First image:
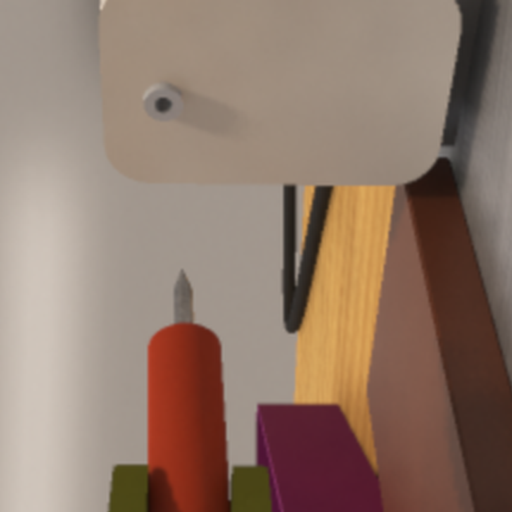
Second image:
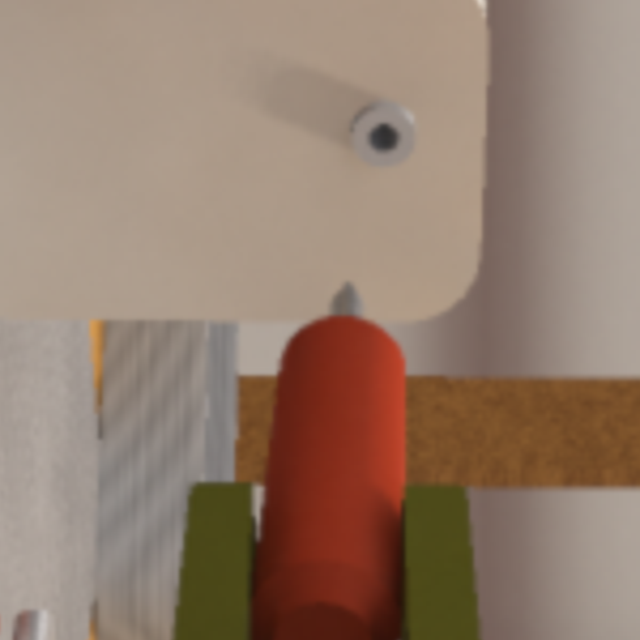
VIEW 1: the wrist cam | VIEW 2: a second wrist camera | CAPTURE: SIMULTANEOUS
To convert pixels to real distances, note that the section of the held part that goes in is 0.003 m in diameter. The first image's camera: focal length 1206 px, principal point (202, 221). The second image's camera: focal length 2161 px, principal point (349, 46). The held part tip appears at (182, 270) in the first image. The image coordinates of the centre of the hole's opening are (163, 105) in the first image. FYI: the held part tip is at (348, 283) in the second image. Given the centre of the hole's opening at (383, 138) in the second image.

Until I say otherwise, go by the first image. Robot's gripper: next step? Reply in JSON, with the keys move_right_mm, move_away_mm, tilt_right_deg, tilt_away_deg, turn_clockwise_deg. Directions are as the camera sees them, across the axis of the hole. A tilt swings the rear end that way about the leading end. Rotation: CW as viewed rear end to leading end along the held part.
{"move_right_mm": -4.0, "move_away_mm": -3.6, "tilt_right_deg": -2, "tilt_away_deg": -1, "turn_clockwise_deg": 0}

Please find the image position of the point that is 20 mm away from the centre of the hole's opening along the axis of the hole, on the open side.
(160, 174)

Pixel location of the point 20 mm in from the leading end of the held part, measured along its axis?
(185, 367)

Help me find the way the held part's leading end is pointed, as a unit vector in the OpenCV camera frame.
[-0.03, -0.67, 0.74]

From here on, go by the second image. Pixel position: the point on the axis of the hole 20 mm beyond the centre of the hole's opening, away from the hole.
(387, 222)

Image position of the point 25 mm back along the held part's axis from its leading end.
(338, 426)

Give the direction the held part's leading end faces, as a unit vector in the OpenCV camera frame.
[0.03, -0.36, 0.93]

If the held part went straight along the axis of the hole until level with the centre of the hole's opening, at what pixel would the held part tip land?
(348, 106)

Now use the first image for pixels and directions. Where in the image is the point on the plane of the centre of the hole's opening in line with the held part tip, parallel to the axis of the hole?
(185, 122)

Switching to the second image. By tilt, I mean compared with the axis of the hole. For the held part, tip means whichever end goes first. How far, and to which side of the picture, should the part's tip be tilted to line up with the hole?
2° to the left

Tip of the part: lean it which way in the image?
Left

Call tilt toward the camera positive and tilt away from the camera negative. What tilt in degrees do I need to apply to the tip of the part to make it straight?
+2°
